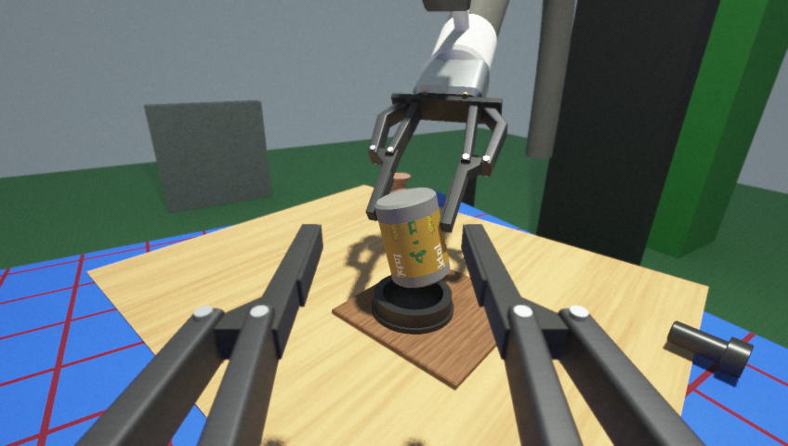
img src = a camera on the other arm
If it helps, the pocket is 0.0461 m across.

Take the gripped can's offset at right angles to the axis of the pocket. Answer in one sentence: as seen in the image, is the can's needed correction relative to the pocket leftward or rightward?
Its needed correction is leftward.

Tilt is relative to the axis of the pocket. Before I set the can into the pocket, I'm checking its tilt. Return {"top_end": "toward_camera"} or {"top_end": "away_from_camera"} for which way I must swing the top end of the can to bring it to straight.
{"top_end": "toward_camera"}

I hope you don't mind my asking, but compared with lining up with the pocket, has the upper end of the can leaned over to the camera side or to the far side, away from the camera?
Far side

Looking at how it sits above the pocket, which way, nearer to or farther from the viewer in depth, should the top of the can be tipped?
Toward the viewer

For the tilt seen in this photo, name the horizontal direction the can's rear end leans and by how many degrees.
Left, 13.7°

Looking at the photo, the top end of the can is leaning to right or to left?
left

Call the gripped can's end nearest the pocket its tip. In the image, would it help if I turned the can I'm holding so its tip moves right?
No
